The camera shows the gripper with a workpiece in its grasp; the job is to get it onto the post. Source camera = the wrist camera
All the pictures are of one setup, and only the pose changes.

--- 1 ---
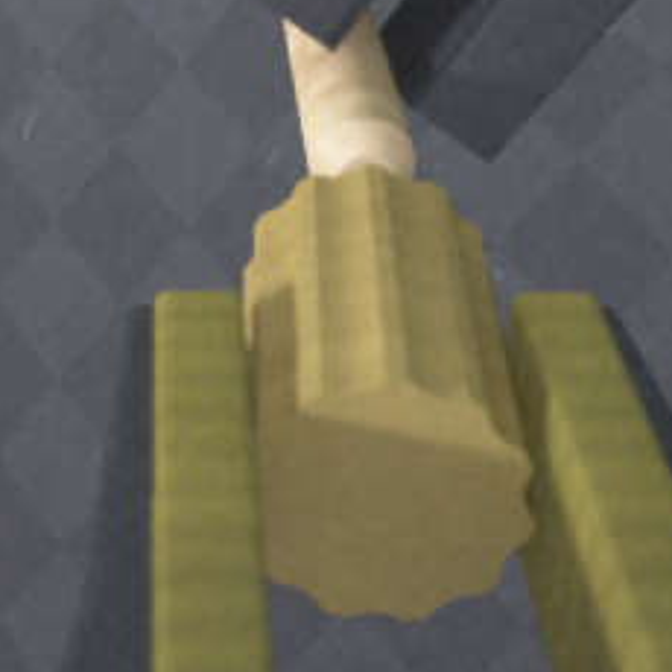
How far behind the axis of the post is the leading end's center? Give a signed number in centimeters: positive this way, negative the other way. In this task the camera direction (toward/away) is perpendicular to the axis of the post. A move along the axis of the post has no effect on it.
-0.06
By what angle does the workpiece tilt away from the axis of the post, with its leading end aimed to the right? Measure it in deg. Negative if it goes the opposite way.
+5
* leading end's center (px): (365, 269)
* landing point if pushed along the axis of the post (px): (346, 178)

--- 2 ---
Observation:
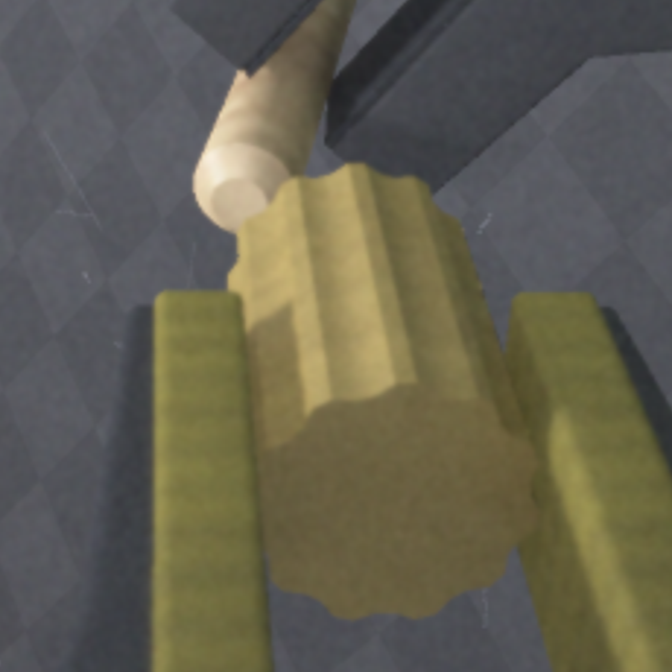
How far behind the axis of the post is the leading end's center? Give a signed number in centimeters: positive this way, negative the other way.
-0.58
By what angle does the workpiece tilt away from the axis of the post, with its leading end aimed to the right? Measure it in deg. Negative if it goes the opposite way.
-16
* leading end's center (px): (348, 268)
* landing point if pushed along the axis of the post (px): (367, 184)

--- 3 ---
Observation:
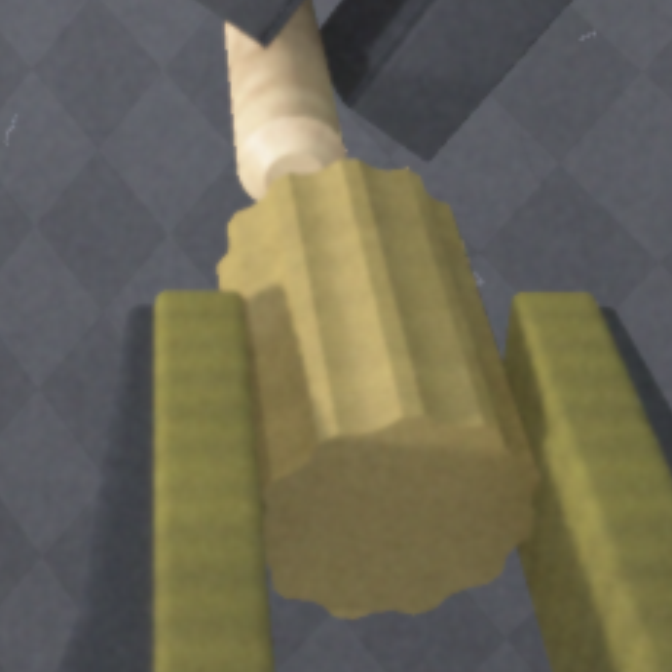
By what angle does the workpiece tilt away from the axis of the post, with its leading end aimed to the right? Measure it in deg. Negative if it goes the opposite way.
-2
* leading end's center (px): (338, 253)
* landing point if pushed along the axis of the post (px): (324, 177)

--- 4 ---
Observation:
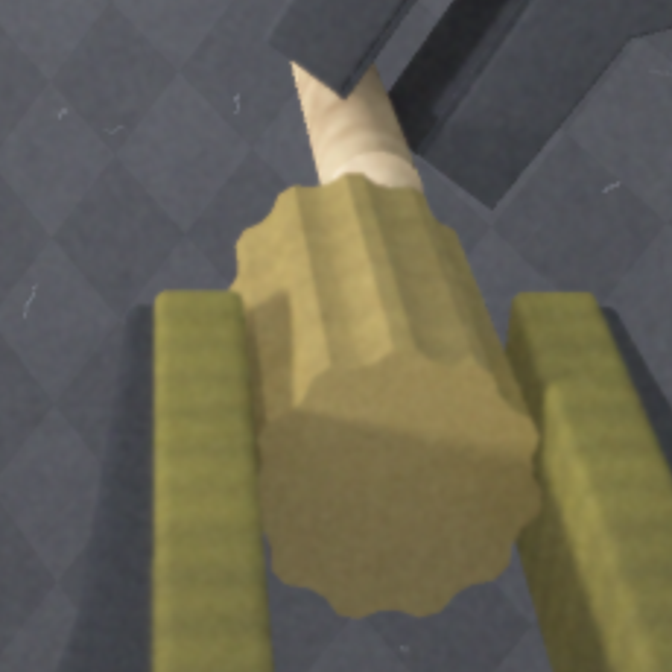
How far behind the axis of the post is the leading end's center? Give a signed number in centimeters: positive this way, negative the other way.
-0.63
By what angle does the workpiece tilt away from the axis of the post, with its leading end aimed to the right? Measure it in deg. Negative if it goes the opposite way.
0
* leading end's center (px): (347, 284)
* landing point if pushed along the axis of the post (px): (315, 158)

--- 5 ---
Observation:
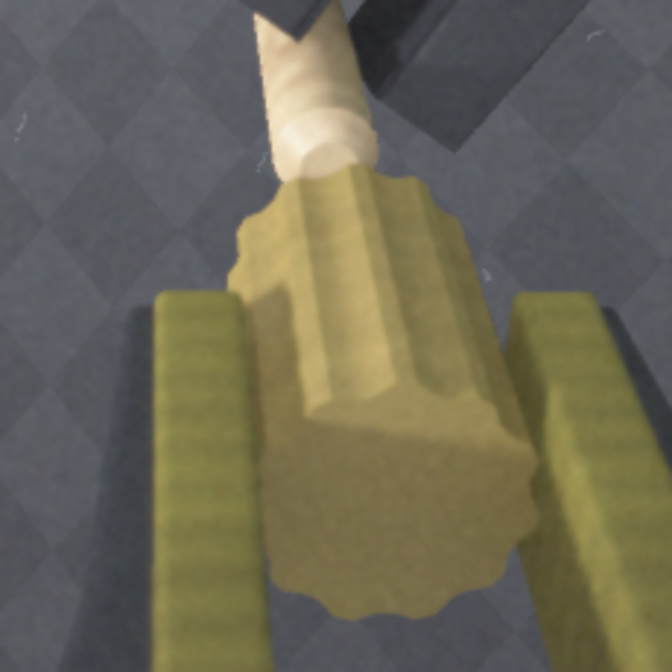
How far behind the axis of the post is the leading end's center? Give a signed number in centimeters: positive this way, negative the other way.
0.00
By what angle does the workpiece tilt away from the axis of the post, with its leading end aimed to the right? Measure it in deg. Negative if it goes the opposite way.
0
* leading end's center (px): (348, 268)
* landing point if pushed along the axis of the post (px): (328, 168)

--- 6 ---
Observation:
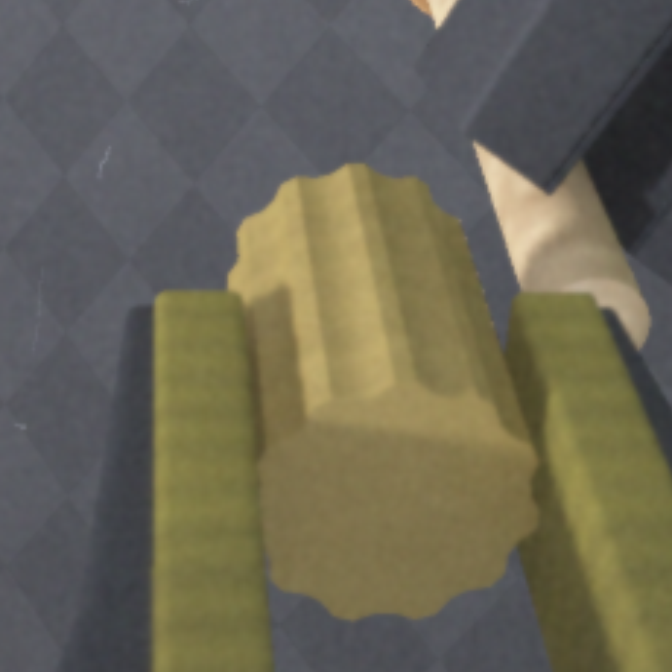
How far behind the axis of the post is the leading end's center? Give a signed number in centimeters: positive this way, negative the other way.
-1.27
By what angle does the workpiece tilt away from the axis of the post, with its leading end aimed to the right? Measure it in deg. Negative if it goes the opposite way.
-2
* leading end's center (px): (348, 268)
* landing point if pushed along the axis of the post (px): (347, 264)

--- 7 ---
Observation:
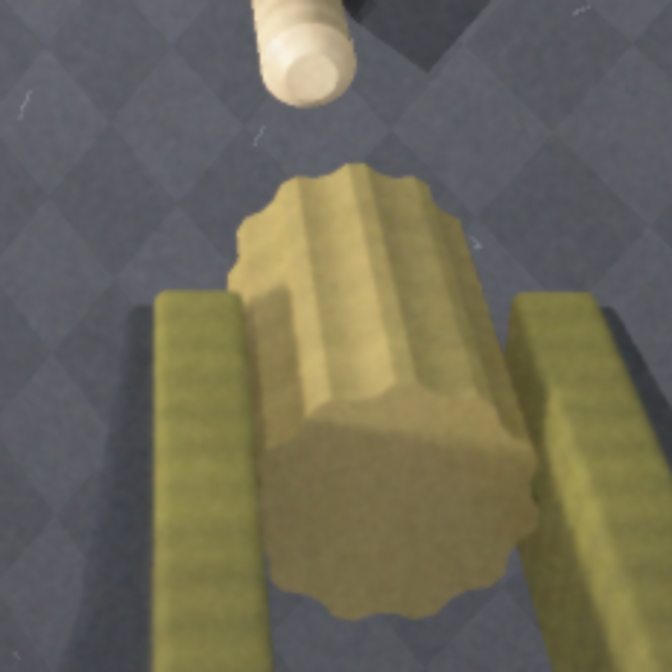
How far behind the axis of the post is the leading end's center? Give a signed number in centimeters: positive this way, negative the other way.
0.00
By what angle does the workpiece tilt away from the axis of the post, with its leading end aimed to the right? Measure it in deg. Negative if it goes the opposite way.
0
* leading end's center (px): (348, 268)
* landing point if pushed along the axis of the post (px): (311, 77)

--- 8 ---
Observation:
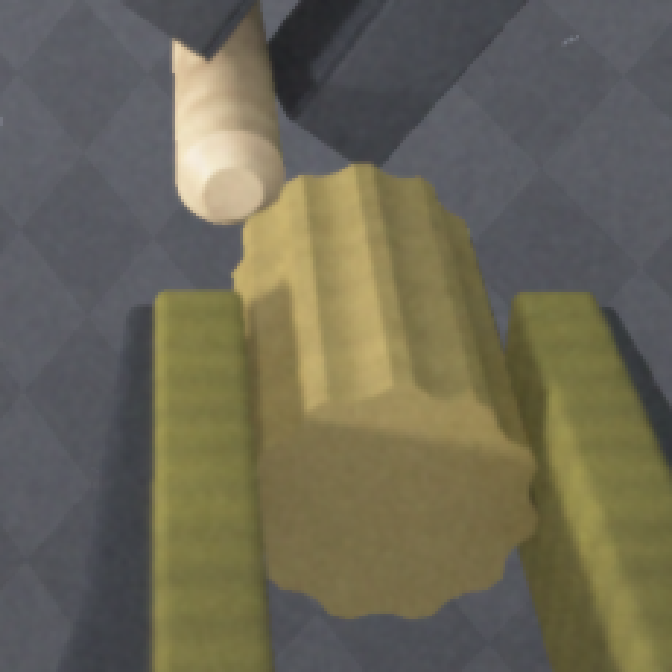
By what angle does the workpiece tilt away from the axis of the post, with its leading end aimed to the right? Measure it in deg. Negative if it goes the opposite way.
+2
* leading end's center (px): (353, 267)
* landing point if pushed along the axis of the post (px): (338, 188)
